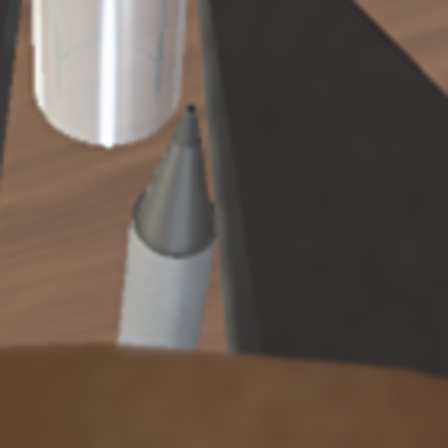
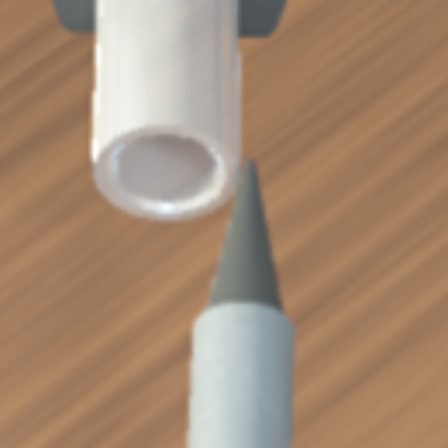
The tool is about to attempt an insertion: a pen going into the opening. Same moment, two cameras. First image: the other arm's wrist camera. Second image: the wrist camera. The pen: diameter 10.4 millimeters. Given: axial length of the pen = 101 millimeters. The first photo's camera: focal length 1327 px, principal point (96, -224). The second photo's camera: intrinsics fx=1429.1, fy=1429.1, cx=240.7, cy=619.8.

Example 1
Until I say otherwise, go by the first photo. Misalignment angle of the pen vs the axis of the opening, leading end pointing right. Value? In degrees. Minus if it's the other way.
2
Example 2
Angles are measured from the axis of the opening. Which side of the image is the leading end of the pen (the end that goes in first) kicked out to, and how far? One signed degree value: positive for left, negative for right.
-2°
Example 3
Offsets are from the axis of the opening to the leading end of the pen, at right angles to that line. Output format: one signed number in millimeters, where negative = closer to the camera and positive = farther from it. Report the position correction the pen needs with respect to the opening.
2
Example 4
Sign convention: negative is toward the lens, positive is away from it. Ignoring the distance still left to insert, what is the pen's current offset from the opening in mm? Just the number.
-2
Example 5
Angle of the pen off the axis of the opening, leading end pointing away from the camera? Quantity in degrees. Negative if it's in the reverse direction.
-1
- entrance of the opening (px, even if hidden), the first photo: (108, 85)
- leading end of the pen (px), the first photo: (191, 108)
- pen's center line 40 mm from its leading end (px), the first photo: (163, 306)
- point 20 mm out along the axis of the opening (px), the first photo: (106, 196)
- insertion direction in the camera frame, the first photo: [0.01, -0.80, -0.60]
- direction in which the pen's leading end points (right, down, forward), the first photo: [0.04, -0.79, -0.62]
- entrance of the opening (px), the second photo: (166, 174)
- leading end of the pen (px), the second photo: (250, 161)
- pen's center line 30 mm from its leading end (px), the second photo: (241, 409)
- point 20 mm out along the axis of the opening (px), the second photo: (164, 332)
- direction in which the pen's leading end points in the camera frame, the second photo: [0.03, -0.94, 0.34]
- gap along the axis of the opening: 0 mm
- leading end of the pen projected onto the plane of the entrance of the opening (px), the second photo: (250, 160)
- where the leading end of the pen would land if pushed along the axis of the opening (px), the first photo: (191, 107)
